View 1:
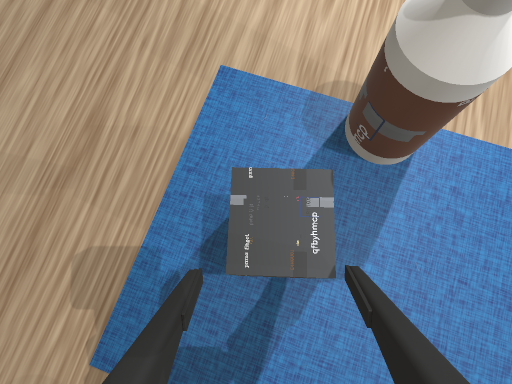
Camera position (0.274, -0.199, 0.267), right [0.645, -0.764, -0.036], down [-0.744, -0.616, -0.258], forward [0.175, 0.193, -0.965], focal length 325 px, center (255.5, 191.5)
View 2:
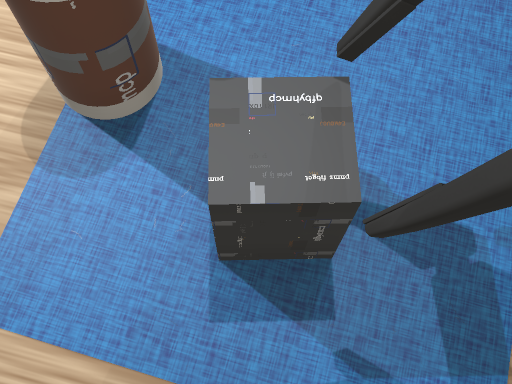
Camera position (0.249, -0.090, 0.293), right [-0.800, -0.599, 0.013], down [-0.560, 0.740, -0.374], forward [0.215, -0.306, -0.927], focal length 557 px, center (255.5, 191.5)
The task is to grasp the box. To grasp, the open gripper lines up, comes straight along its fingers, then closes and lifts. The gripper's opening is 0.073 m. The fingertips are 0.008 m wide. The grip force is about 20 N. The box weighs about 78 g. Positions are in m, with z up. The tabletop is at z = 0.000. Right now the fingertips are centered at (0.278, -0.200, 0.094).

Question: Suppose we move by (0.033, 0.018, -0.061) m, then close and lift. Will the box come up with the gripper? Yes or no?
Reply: Yes

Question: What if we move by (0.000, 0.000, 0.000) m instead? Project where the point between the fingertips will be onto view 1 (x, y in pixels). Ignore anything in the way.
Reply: (272, 272)

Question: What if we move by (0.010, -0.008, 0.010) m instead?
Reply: (298, 267)

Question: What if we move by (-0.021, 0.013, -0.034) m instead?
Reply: (234, 286)

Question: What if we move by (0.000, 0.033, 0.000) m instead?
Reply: (225, 232)

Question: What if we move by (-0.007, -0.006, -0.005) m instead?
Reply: (272, 292)

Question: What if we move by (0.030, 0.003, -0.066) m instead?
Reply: (294, 240)

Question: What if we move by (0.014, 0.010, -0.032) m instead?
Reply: (274, 246)

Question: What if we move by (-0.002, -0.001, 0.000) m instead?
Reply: (272, 277)
